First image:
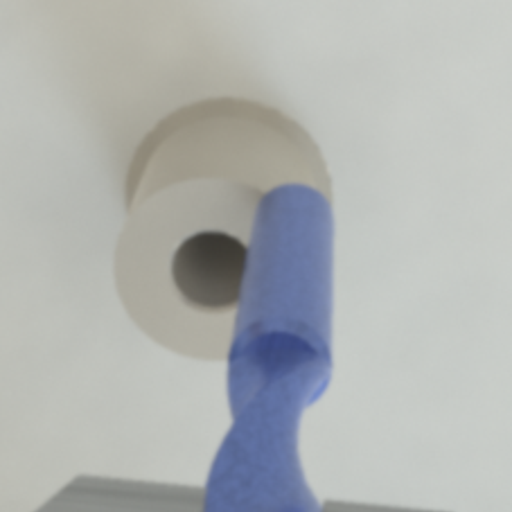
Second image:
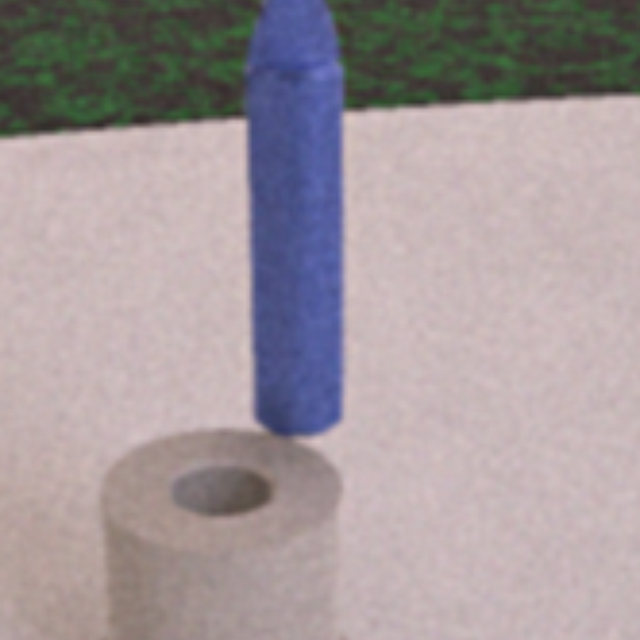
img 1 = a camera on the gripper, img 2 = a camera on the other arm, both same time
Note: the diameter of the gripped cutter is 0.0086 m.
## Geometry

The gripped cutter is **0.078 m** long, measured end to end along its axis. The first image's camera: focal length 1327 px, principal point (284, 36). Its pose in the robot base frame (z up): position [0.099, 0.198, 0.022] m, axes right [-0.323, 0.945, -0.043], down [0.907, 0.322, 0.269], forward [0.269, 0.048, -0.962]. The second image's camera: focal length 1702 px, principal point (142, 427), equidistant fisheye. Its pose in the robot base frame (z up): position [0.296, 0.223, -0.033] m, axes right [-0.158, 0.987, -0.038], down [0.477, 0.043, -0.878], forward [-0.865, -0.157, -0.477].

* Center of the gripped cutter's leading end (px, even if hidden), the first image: (294, 219)
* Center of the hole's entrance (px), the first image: (212, 271)
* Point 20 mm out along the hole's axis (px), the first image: (192, 363)
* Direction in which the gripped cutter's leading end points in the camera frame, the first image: [0.04, -0.22, 0.97]
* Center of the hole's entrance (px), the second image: (221, 486)
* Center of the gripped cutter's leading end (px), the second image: (298, 422)
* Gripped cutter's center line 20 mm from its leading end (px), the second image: (296, 221)
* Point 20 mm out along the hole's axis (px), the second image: (217, 284)
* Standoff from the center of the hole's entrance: 1.7 mm
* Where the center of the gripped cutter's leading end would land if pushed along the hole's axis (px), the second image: (298, 438)
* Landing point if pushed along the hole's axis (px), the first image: (294, 212)
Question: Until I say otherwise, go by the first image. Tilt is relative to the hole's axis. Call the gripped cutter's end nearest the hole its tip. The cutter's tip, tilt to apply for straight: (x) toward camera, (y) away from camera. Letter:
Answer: x
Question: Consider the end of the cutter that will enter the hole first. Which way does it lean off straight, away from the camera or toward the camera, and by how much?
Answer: Away from the camera, 3°
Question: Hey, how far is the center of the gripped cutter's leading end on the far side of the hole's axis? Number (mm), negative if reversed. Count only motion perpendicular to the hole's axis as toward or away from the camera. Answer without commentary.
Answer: -8.4
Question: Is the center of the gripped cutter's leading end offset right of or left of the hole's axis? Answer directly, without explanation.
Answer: Right
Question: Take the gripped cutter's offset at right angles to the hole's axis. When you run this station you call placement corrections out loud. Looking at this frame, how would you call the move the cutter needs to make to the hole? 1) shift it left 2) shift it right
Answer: 1
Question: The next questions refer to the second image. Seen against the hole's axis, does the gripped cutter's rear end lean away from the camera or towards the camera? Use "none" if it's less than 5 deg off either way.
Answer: none
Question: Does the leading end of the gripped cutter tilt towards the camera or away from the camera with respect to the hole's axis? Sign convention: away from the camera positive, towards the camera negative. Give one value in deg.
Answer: -3
